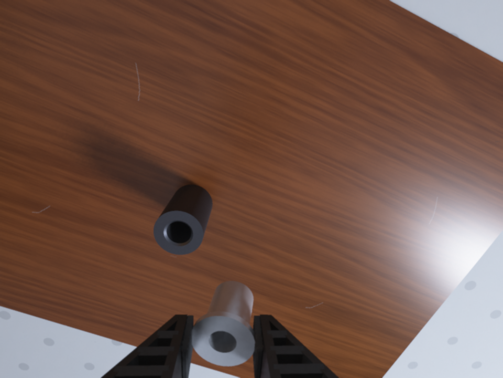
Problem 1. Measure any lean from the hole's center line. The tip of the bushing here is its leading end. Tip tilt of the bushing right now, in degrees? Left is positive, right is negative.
-7°
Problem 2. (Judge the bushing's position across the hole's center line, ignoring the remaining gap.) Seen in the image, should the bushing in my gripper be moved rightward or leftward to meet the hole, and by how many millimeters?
Leftward, 34.7 mm
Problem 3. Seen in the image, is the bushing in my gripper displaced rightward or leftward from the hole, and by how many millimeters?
Rightward, 34.7 mm
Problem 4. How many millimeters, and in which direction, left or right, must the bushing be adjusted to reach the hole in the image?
34.7 mm, left
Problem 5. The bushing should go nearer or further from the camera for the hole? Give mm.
Further, 22.6 mm.
